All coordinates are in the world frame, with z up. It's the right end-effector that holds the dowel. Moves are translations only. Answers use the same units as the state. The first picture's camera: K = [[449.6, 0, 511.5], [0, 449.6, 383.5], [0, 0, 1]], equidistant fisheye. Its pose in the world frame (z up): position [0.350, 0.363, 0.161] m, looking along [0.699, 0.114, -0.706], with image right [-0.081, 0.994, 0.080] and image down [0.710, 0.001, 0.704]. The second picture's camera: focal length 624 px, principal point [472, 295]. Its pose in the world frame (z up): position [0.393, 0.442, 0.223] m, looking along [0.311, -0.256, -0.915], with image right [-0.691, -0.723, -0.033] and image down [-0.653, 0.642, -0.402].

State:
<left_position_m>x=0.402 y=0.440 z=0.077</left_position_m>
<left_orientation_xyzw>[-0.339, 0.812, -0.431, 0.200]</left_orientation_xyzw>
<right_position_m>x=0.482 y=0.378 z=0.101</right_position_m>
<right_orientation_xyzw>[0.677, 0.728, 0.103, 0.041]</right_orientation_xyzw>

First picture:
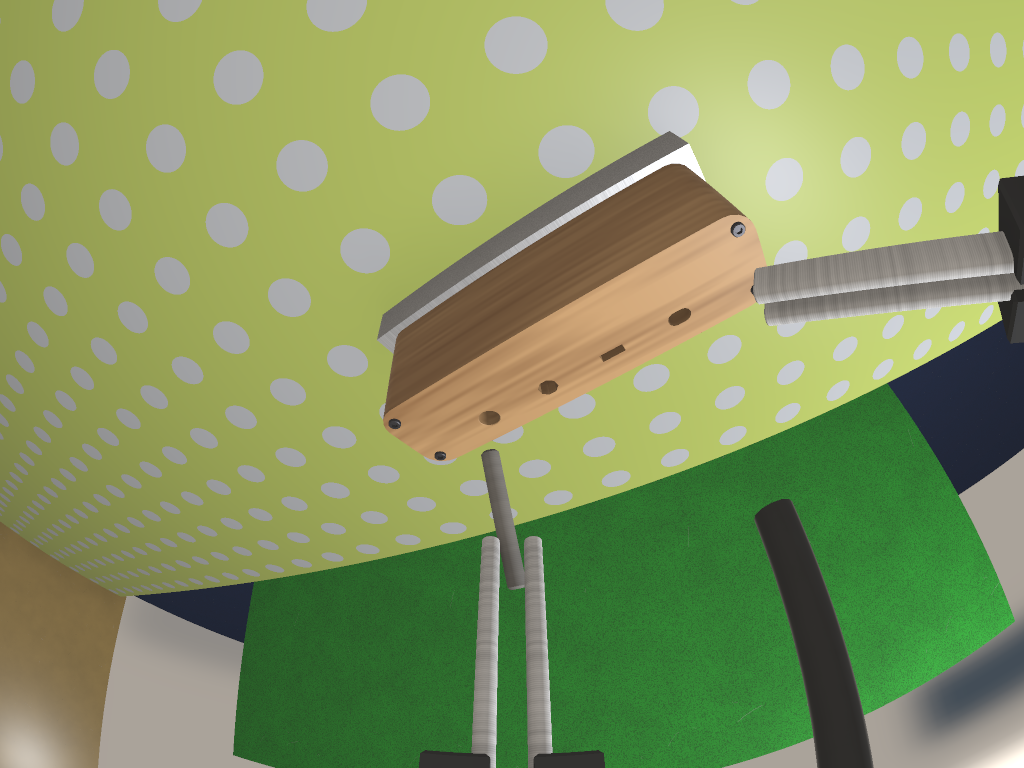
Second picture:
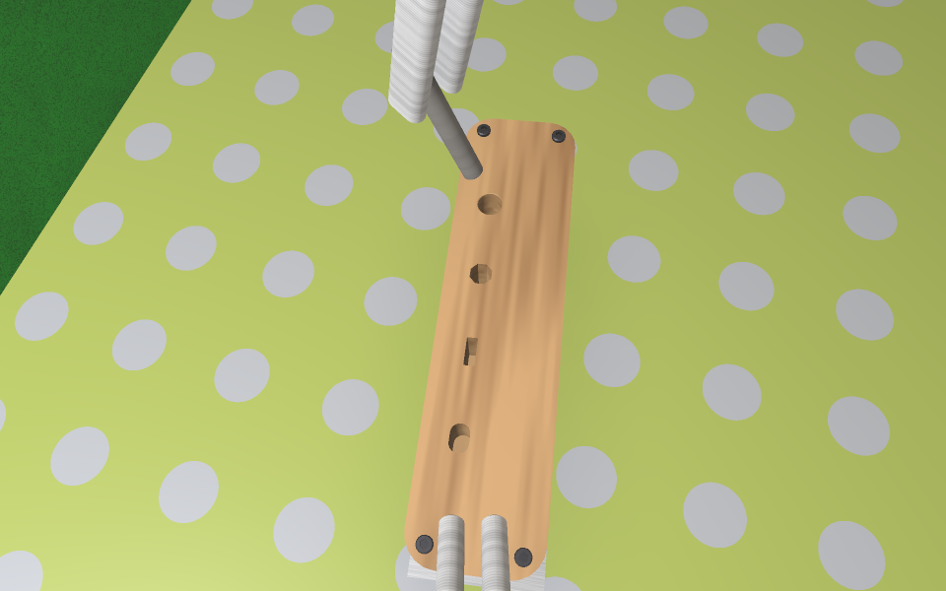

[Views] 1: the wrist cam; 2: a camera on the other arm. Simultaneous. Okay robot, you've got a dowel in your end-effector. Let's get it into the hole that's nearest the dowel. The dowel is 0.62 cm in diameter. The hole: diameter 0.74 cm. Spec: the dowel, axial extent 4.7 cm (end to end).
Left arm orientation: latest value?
[-0.339, 0.812, -0.431, 0.200]
